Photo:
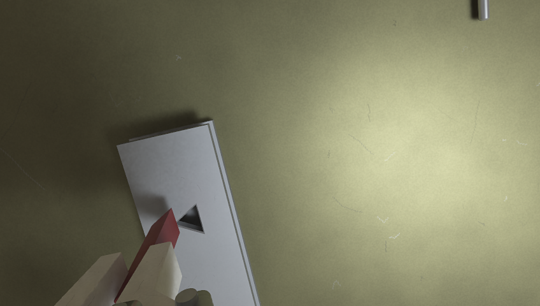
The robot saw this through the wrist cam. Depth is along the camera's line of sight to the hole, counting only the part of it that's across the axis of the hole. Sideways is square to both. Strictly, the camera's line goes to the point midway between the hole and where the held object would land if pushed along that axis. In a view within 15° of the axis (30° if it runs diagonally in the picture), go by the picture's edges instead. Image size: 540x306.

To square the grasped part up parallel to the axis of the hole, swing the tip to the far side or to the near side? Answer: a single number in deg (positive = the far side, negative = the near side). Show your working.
If it were straight, the grasped part would be seen about 27° from end-on
It's seen about 31° from end-on
Its tail end leans 31 - 27 = 4° to the far side, so its tip points to the near side
So: 4
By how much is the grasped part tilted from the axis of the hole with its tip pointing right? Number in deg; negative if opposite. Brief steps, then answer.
Tip at (167, 221)
10 mm back along its center line: (161, 235)
If it were straight, that would be at (160, 232)
The difference has a component of 2.1 px right
At about 2.8 px/mm, that's 2.1 / 2.8 = 0.8 mm
Its tail end leans asin(0.8 / 10) = 5° that way, so its tip points left
So: -5
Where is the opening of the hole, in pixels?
(191, 220)
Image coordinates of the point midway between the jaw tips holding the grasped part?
(141, 266)
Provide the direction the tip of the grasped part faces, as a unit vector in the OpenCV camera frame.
[-0.04, -0.31, 0.95]
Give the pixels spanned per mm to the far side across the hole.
2.3
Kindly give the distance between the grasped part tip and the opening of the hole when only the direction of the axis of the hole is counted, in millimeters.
7.4 mm
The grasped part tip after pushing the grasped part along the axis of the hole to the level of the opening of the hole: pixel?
(172, 214)
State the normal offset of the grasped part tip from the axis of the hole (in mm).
8.0 mm
